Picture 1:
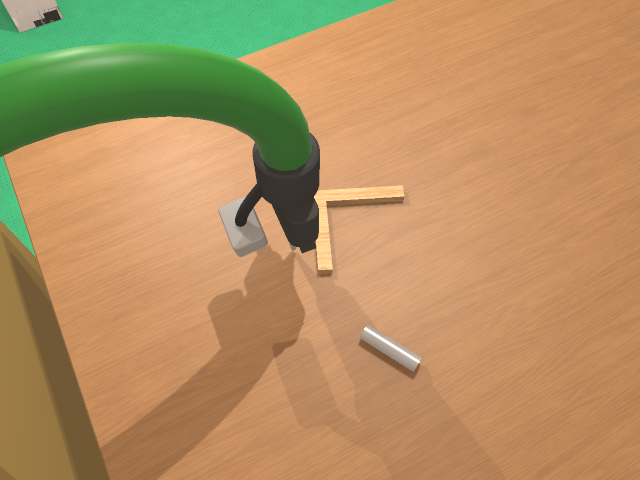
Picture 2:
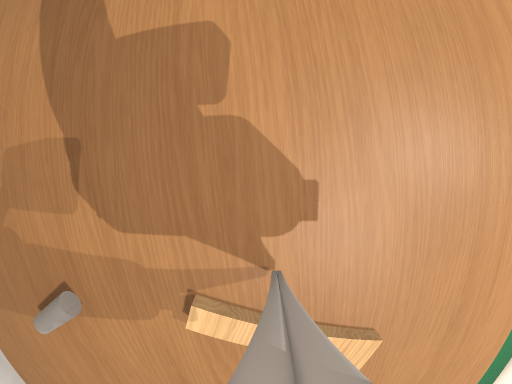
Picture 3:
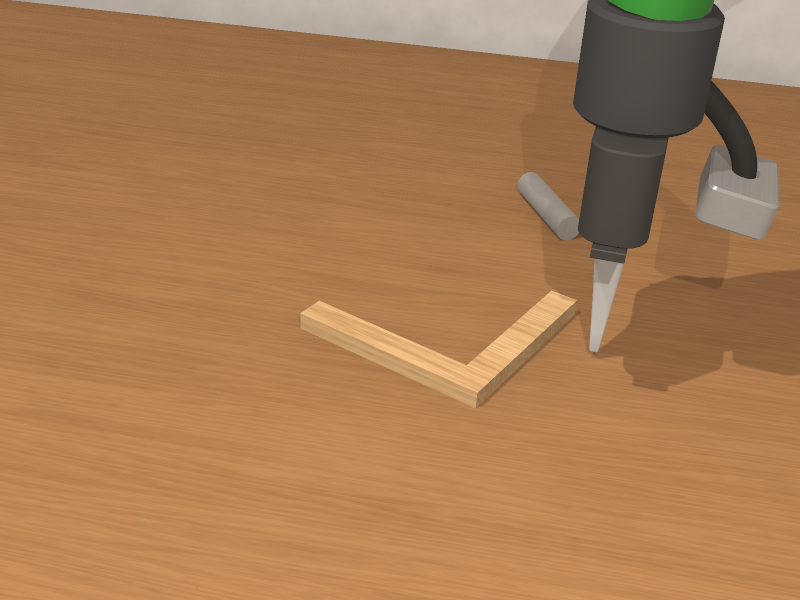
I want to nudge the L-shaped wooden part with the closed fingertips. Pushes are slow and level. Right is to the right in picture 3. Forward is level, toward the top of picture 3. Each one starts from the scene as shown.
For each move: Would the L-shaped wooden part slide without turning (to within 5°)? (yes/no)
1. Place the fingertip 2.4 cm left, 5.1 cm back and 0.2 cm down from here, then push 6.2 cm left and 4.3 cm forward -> yes
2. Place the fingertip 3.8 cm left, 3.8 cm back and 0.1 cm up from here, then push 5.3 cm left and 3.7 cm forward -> yes
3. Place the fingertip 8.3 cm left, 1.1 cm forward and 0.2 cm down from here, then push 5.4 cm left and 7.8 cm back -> yes
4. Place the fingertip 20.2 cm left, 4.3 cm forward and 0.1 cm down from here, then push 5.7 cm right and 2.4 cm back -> yes
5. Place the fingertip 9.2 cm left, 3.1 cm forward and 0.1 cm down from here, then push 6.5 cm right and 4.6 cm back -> no
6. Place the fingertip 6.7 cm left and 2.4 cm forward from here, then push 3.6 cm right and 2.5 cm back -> no
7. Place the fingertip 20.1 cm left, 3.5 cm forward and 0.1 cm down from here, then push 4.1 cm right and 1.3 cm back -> yes
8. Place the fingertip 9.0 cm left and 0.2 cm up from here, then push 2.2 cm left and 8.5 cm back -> yes
